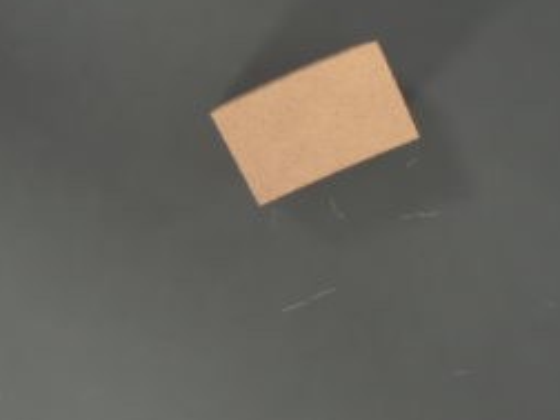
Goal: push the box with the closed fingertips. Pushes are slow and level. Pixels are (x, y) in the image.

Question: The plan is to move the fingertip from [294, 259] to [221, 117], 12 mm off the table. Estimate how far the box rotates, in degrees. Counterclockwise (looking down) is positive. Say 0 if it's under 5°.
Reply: -47
